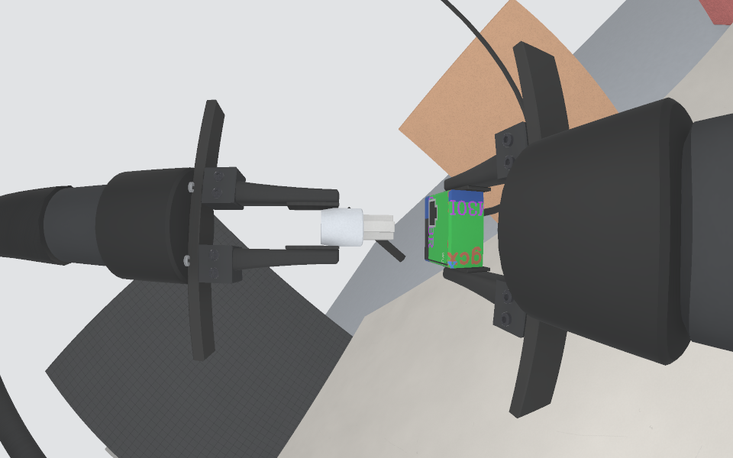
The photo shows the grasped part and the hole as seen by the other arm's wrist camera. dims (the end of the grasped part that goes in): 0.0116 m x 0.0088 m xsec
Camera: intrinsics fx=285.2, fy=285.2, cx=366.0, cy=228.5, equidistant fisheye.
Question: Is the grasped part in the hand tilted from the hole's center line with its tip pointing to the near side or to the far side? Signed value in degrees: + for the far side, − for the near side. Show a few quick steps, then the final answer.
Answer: If it were straight, the grasped part would be seen about 75° from end-on
It's seen about 75° from end-on
Its rear end leans 75 - 75 = 0°
Answer: 0
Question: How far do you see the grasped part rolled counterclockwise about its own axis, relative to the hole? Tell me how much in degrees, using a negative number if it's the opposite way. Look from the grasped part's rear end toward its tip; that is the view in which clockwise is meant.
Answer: 6
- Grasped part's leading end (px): [391, 227]
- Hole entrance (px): [432, 213]
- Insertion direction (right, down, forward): [0.99, 0.01, 0.17]
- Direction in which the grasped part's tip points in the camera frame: [0.99, 0.01, 0.17]
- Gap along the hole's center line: 21.1 mm
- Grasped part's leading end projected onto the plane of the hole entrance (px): [431, 228]
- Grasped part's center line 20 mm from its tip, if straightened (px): [351, 227]
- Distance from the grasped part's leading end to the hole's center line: 7.7 mm
